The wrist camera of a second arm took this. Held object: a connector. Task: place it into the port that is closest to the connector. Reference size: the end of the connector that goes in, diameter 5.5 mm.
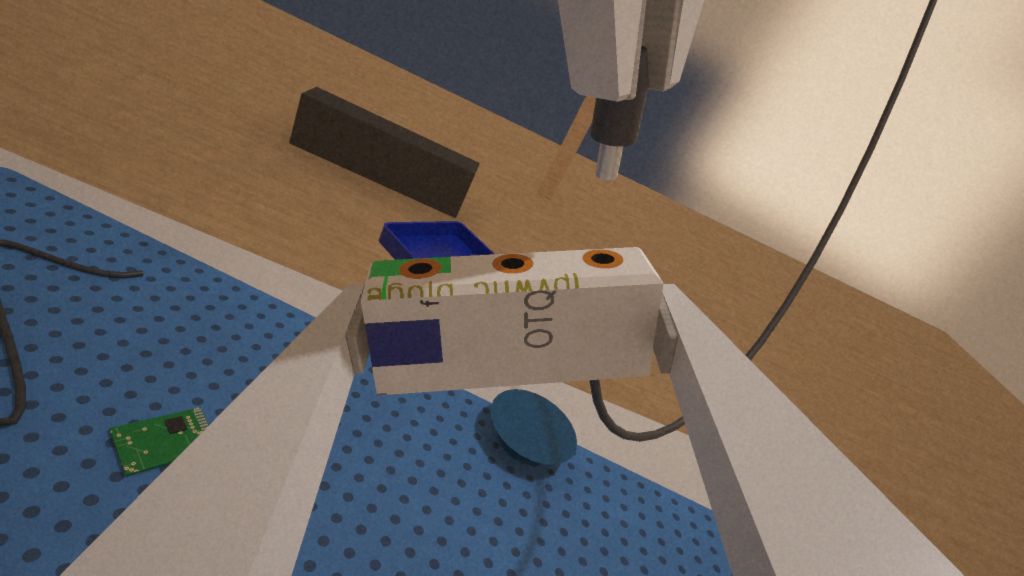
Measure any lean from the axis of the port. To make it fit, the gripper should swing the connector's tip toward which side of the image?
Right
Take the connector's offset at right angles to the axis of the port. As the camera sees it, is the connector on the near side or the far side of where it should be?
the far side
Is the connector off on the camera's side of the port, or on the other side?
the other side
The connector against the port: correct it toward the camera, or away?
toward the camera
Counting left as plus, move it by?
-1 mm
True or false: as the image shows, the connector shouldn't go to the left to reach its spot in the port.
True
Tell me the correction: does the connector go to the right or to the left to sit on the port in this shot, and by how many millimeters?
To the right, 1 millimeter
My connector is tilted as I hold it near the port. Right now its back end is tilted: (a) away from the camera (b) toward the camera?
b
